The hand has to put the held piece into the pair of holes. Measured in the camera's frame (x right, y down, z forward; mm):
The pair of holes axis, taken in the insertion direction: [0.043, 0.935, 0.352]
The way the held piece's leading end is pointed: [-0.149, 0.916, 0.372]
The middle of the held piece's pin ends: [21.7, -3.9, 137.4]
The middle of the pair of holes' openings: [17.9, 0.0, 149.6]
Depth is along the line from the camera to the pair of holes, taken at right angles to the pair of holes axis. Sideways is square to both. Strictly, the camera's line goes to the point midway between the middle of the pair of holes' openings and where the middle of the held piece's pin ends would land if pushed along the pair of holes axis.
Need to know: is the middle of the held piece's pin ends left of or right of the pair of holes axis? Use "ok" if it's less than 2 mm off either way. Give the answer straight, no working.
right
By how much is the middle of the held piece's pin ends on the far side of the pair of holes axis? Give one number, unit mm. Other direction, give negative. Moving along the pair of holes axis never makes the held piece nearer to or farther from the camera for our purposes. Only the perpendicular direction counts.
-9.4
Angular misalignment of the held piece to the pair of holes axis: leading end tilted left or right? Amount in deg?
left, 11°
